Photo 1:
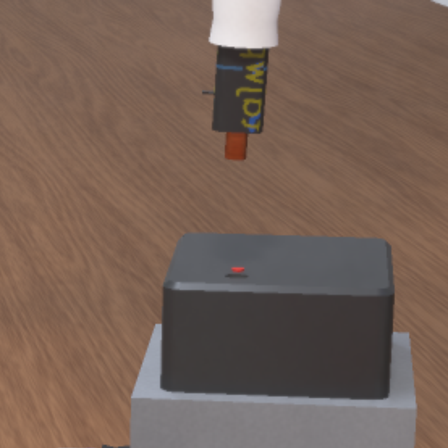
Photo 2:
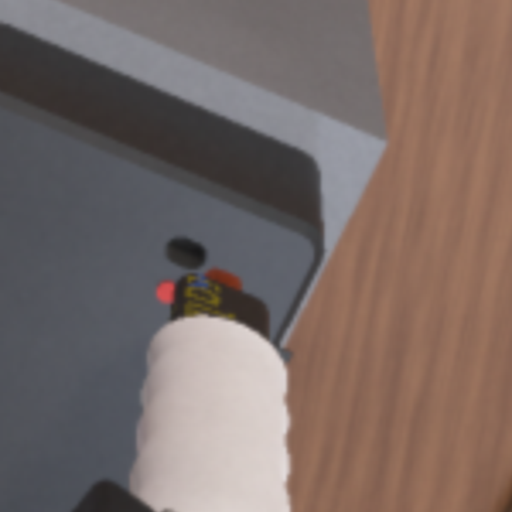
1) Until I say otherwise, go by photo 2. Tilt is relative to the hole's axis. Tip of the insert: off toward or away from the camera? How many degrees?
Away, 5°

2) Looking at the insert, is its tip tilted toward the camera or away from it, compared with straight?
away

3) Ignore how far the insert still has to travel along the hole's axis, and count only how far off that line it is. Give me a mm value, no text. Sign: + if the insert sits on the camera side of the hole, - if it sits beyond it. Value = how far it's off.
7

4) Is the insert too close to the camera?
Yes.

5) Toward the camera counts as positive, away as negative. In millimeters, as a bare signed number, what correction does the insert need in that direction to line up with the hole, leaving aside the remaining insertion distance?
-7

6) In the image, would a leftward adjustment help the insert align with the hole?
Yes

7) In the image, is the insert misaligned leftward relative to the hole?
No
